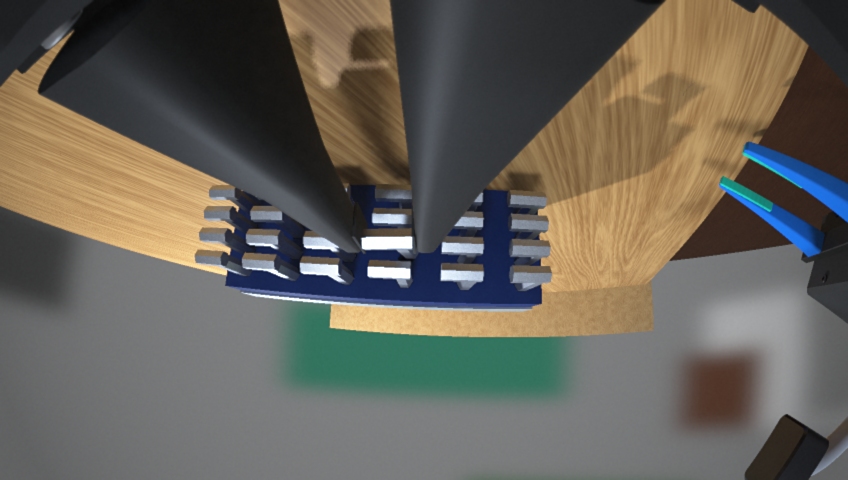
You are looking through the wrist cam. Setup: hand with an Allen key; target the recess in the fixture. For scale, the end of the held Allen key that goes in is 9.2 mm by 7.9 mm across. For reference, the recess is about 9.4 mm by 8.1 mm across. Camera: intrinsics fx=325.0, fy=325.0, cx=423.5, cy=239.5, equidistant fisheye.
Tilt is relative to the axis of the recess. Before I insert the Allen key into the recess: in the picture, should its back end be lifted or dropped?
Lifted
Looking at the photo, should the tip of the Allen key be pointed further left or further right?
It should be pointed further left.
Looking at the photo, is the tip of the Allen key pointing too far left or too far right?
It's pointing too far right.
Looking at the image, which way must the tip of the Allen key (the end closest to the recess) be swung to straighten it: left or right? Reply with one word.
left
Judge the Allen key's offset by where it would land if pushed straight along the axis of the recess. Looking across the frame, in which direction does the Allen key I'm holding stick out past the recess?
To the right.
